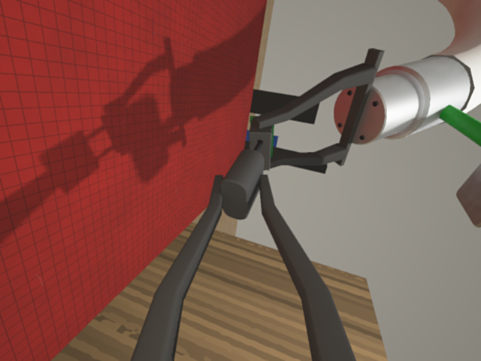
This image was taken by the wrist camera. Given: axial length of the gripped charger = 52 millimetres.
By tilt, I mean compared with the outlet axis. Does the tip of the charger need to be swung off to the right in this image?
No.
